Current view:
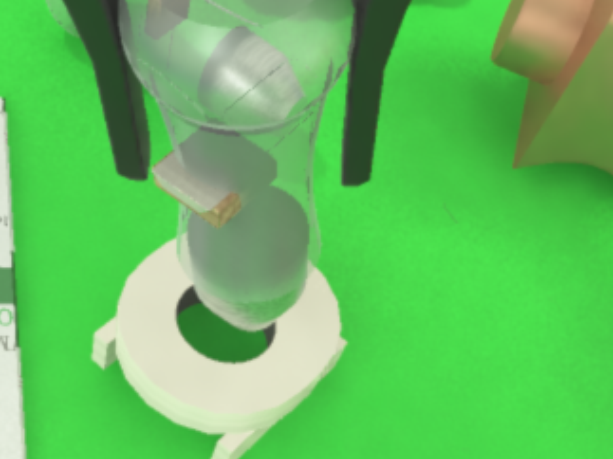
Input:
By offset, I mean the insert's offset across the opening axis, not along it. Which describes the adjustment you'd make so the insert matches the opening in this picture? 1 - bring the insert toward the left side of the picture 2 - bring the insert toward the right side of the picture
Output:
1
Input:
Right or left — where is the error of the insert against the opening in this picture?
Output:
Right
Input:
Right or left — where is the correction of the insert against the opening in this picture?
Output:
Left
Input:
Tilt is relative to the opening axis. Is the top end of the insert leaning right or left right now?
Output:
Left
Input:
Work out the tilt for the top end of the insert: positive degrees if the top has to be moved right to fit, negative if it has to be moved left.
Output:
+13°
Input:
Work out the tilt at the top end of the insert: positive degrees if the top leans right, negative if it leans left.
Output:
-13°
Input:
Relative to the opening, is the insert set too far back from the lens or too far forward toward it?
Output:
Too far forward toward the lens, 5.1 mm.
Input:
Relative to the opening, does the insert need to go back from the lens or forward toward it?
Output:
Back from the lens, 5.1 mm.
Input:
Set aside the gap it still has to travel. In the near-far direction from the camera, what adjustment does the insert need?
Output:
Move it farther from the camera.
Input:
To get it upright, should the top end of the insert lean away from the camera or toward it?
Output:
away
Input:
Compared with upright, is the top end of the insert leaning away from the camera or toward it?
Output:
toward
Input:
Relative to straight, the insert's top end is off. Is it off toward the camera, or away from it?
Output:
toward
